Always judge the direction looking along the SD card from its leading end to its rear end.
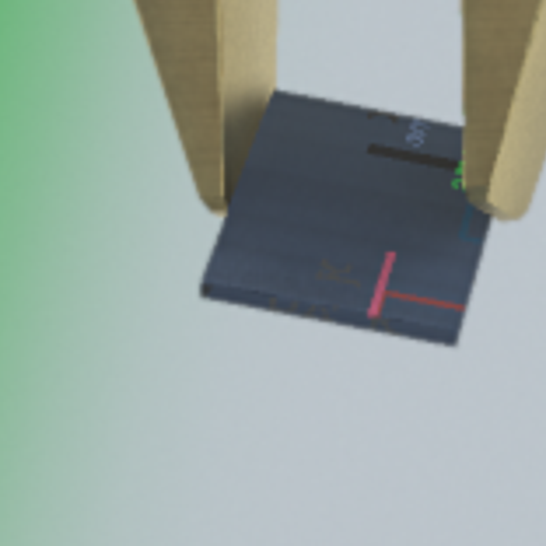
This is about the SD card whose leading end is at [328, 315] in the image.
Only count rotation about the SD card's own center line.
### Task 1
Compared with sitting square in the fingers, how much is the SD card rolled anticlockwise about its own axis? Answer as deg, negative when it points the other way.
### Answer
-17
